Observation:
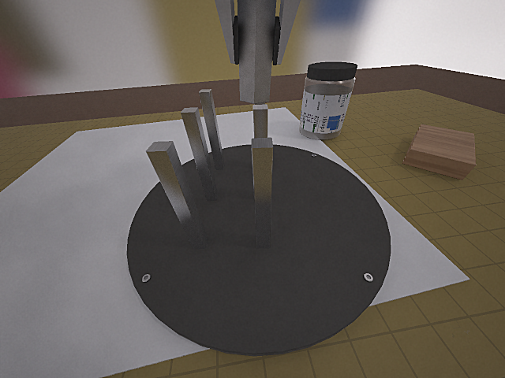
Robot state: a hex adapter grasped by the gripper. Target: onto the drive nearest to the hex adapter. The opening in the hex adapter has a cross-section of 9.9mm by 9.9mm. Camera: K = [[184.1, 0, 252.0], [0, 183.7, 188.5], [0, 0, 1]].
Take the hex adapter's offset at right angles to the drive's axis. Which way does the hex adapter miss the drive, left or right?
left

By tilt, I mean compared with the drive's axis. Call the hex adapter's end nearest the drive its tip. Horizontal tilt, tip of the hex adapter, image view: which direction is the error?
Left

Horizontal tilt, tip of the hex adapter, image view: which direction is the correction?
Right

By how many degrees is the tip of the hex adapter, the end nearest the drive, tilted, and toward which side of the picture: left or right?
3.6° to the left
